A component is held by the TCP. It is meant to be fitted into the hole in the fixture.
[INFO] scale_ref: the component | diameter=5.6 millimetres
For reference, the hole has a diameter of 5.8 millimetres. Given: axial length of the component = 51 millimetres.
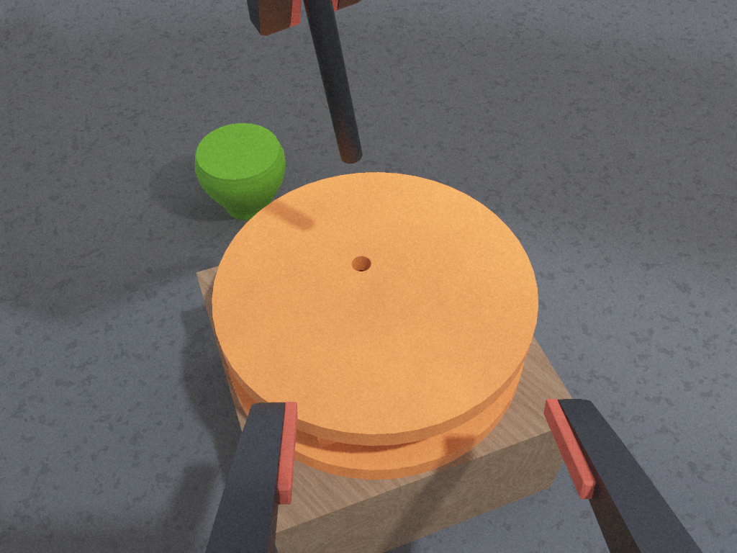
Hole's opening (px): (361, 263)
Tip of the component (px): (351, 155)
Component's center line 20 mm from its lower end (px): (337, 93)
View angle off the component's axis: 45 degrees
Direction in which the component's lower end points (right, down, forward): [0.13, 0.56, 0.82]
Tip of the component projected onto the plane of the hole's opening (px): (355, 267)
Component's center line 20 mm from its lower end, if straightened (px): (348, 88)
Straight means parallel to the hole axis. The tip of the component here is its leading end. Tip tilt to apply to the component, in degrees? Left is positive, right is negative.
+7°
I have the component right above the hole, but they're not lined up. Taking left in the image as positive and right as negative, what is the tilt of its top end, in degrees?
7°
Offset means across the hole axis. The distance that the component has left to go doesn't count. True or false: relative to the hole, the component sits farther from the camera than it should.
False
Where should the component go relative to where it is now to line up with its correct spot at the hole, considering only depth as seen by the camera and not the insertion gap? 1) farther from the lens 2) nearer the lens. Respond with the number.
1
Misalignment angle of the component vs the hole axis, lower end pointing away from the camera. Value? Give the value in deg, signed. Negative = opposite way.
4
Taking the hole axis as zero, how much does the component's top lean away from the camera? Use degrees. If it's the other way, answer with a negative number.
-4
